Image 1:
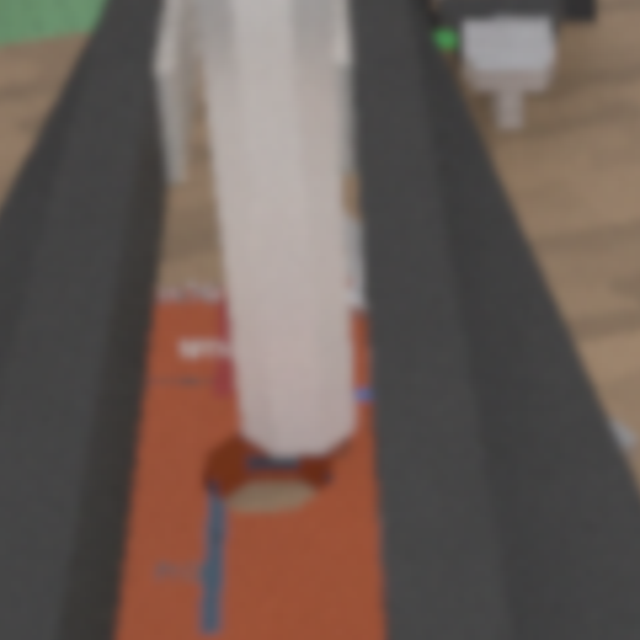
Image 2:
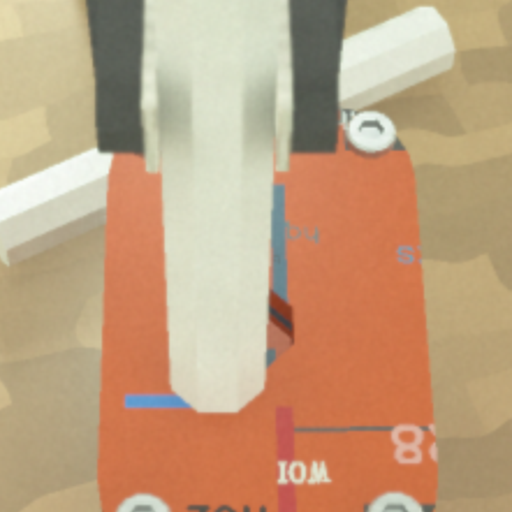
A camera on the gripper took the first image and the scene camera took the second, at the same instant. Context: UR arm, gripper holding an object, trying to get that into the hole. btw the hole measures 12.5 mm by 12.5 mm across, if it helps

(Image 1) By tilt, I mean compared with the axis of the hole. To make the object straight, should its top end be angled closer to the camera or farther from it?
It should be angled farther from the camera.

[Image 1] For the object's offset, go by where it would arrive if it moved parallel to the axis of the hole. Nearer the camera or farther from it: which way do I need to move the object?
Nearer the camera.
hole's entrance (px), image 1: (268, 467)
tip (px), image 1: (299, 415)
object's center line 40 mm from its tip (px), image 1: (271, 76)
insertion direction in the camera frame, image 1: [0.03, 0.86, 0.51]
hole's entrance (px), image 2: (242, 325)
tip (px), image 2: (217, 373)
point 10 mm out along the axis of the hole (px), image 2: (243, 281)
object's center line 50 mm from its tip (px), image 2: (217, 74)
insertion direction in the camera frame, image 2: [-0.01, 0.49, 0.87]
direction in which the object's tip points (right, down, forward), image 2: [-0.01, 0.56, 0.83]
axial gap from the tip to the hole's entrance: 0.6 mm
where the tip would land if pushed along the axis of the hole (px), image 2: (217, 375)
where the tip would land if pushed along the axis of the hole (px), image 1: (299, 420)

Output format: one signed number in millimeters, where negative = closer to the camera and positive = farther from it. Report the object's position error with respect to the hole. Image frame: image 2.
-7.0

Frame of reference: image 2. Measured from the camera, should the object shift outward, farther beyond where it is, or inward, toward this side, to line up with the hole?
Outward

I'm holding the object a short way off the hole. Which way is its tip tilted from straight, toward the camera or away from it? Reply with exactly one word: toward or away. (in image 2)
toward
